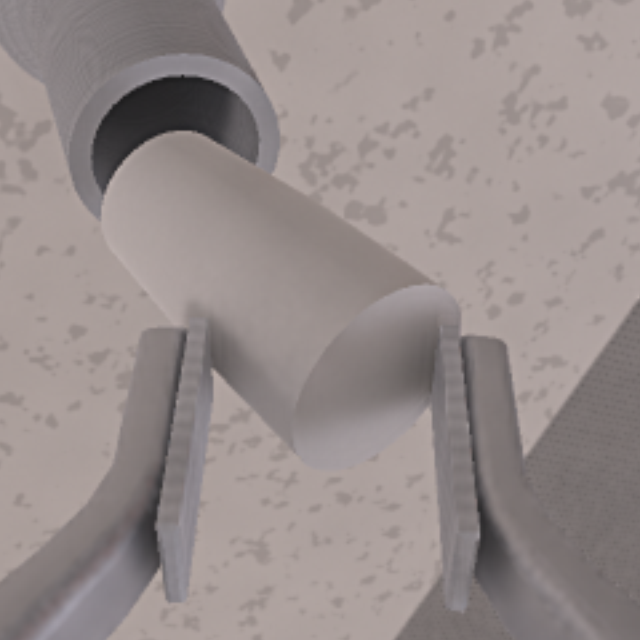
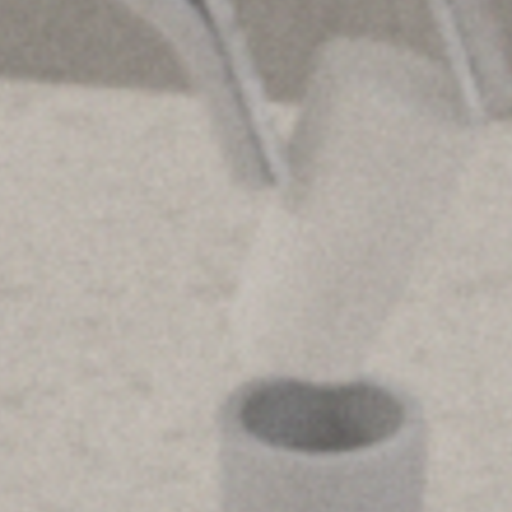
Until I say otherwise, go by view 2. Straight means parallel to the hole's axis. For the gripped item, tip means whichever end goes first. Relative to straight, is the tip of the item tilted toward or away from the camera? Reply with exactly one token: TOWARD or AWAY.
TOWARD
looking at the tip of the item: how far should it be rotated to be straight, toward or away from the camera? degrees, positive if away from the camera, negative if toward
+2°
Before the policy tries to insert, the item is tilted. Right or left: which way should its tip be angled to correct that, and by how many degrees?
Right, 21 degrees
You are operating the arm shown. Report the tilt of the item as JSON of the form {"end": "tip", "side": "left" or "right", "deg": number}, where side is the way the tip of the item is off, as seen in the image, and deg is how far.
{"end": "tip", "side": "left", "deg": 21}
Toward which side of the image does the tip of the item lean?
Left
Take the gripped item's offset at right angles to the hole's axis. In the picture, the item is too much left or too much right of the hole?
Too much left
